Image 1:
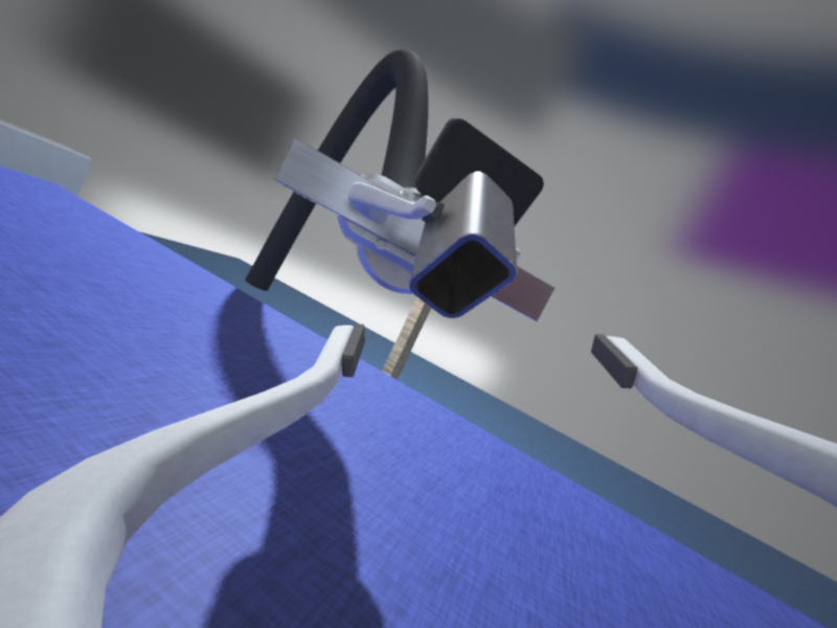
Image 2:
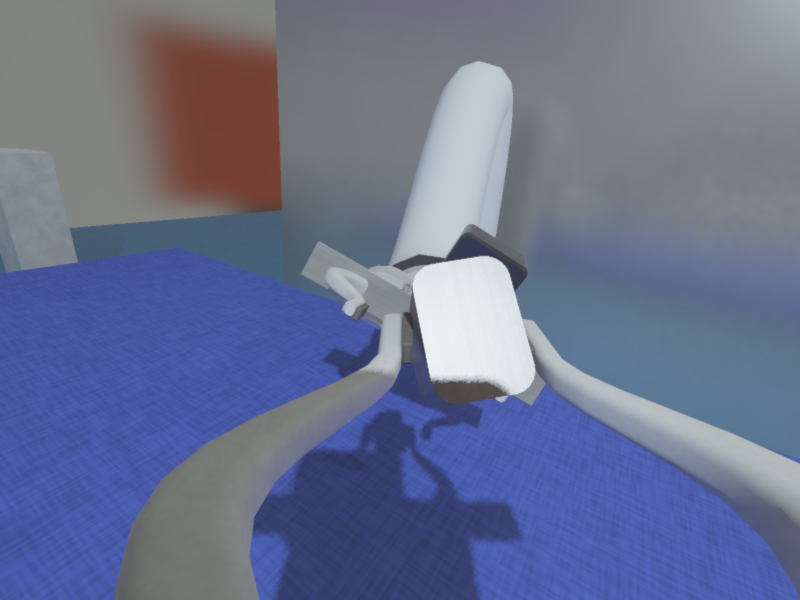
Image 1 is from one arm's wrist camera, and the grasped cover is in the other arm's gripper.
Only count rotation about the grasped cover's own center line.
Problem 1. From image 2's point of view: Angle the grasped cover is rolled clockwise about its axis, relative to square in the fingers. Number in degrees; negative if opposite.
-12
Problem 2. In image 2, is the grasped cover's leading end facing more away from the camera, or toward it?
away
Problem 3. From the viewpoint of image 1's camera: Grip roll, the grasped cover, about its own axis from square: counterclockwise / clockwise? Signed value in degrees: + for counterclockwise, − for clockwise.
-12
